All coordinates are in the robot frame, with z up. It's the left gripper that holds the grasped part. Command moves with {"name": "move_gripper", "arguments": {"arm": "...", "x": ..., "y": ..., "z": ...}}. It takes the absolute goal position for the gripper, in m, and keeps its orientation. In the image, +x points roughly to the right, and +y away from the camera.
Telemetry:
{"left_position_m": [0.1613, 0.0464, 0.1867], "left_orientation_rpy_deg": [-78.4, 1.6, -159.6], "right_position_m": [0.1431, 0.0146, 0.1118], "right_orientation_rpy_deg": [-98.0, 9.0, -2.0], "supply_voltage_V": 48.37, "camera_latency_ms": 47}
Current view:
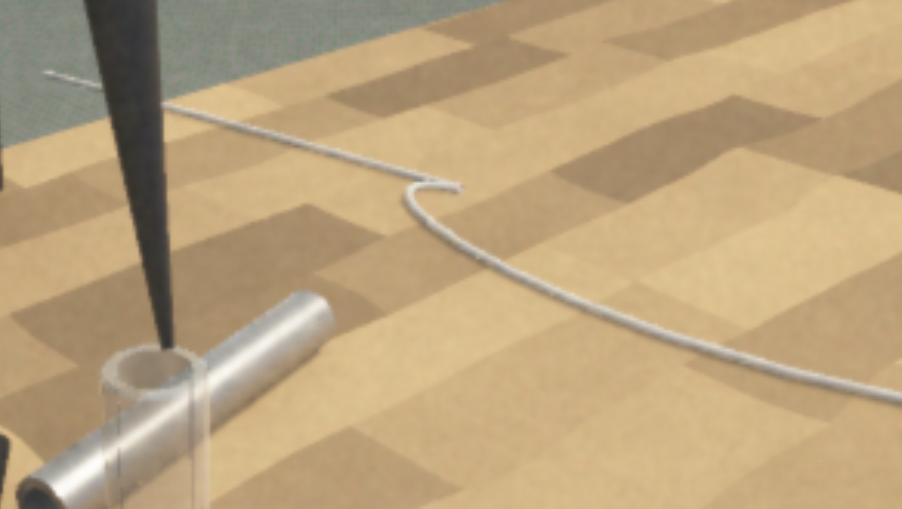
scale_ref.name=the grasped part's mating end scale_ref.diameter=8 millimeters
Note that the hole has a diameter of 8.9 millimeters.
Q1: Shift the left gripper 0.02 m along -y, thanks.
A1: {"name": "move_gripper", "arguments": {"arm": "left", "x": 0.1613, "y": 0.0264, "z": 0.1867}}

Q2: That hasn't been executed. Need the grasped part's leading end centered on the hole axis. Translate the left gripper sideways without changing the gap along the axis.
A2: {"name": "move_gripper", "arguments": {"arm": "left", "x": 0.1599, "y": 0.0499, "z": 0.1867}}
